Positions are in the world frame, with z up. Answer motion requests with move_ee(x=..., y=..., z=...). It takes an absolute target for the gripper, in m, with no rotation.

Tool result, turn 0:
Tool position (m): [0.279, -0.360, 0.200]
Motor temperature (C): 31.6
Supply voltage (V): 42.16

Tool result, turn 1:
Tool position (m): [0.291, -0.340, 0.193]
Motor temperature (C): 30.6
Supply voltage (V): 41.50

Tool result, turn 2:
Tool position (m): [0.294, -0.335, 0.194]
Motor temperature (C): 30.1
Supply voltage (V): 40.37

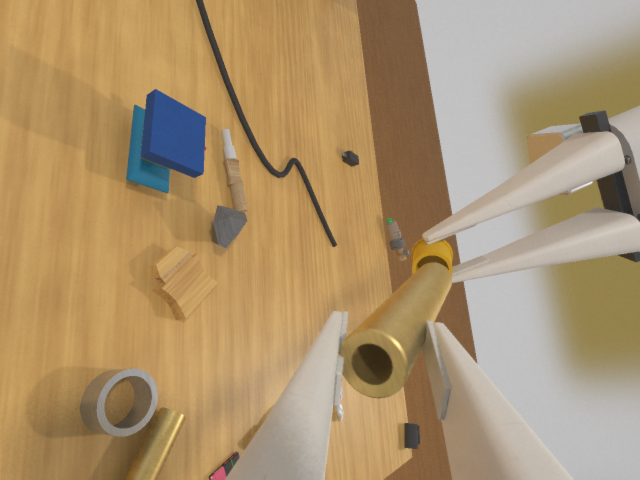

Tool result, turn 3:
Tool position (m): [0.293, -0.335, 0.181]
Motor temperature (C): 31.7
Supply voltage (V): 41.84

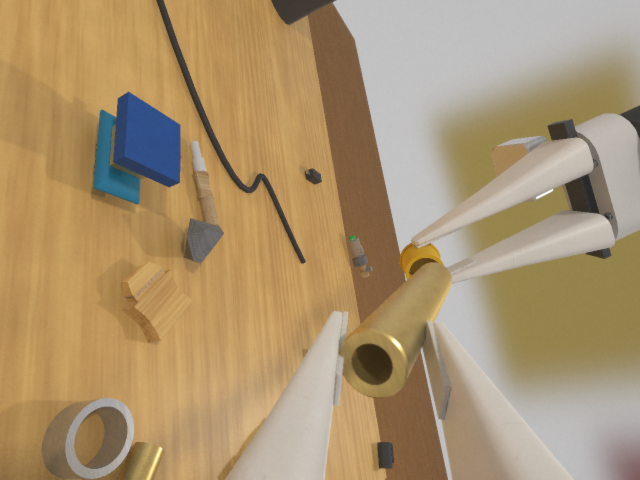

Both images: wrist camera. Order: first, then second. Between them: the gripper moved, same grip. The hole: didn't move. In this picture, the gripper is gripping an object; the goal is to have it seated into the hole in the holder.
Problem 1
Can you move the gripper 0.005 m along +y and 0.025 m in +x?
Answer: move_ee(x=0.318, y=-0.330, z=0.181)
